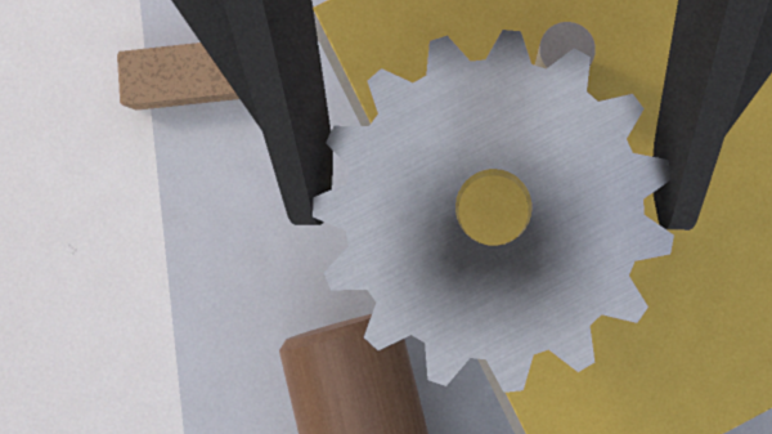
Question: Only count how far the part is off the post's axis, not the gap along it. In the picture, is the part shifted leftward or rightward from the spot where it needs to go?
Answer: It's shifted leftward.
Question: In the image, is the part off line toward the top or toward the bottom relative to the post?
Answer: Toward the bottom
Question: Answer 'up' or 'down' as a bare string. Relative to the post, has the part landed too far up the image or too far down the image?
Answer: down
